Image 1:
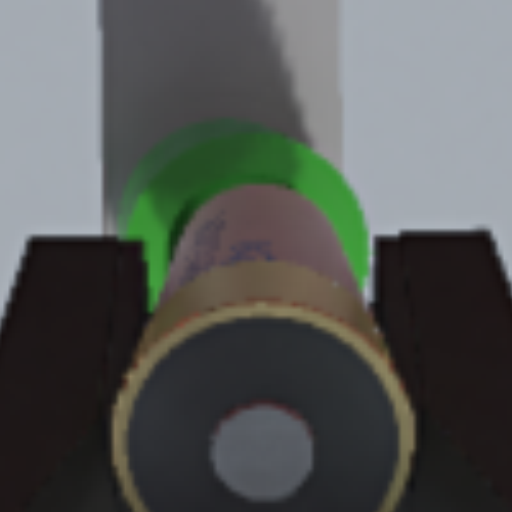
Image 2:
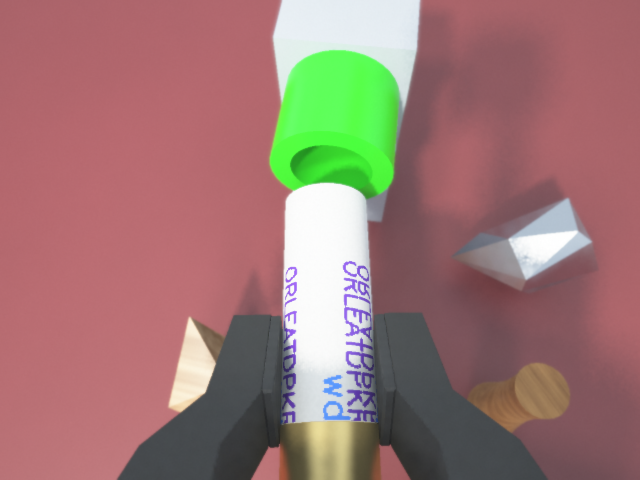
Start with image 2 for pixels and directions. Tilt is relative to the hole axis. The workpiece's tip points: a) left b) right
a
